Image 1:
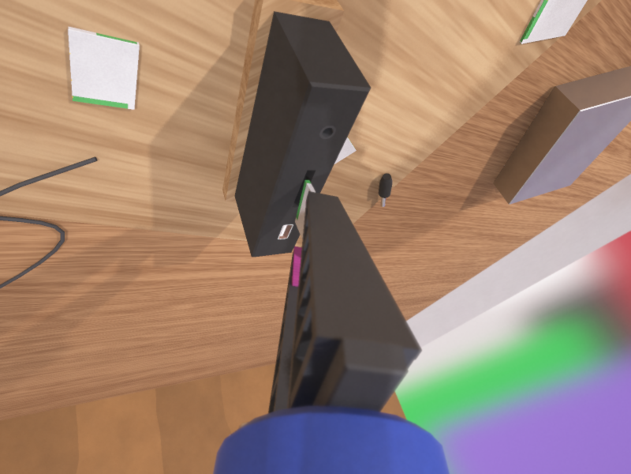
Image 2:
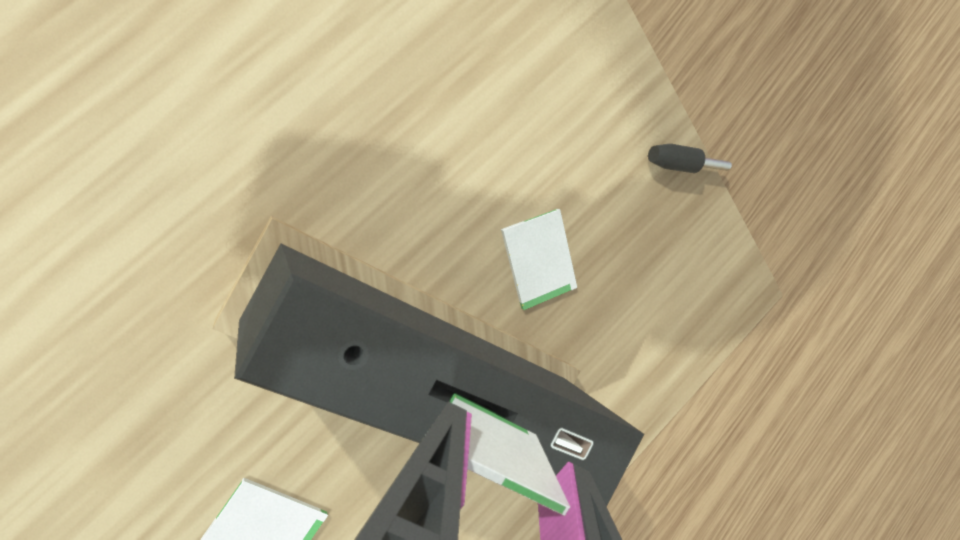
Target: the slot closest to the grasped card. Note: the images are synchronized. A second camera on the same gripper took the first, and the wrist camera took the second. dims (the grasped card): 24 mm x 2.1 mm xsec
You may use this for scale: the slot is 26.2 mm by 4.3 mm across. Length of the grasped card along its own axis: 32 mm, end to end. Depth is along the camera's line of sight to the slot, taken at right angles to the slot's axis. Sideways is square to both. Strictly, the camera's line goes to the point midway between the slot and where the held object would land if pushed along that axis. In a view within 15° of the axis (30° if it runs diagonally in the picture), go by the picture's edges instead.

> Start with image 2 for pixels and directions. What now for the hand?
Tilt the grasped card's tail end 11° right and 12° farther from the camera, pivoting on its leading end. Shift the grasped card 1.2 mm left and 4.5 mm closer to the camera. Then push it straight in.
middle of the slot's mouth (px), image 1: (303, 189)
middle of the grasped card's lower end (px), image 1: (301, 201)
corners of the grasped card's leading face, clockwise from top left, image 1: (304, 179), (309, 180), (298, 221), (294, 221)
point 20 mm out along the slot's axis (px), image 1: (316, 223)
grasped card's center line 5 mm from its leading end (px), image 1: (304, 207)
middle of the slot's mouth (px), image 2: (474, 404)
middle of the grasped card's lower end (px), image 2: (493, 417)
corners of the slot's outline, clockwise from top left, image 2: (436, 379), (518, 413), (510, 427), (427, 394)
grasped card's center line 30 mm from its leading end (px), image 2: (514, 481)
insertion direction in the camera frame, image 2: [-0.38, -0.19, 0.90]
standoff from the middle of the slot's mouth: 3.4 mm
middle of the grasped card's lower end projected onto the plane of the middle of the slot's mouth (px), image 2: (488, 412)
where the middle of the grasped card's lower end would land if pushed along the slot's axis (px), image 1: (299, 196)
